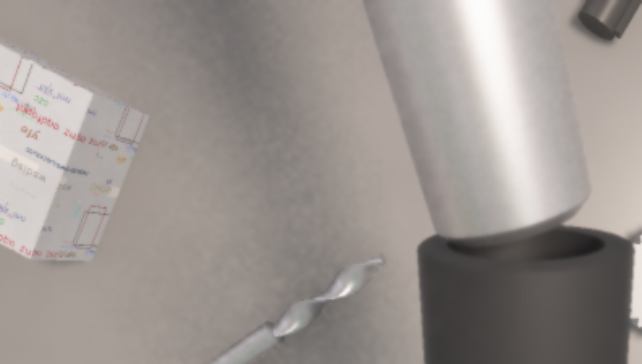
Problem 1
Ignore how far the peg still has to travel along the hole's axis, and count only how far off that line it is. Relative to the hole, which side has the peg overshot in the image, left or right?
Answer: Left

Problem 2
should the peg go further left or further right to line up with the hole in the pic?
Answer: further right

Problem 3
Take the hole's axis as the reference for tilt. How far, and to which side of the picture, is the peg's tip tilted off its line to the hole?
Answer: 14° to the right

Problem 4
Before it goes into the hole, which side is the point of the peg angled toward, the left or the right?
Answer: It's angled toward the right.

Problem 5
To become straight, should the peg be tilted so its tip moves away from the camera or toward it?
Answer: It should be tilted so its tip moves toward the camera.

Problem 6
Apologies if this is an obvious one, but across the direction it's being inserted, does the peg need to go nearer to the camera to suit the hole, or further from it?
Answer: further

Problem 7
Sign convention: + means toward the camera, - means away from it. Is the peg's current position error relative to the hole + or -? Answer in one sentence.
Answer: The error is +.
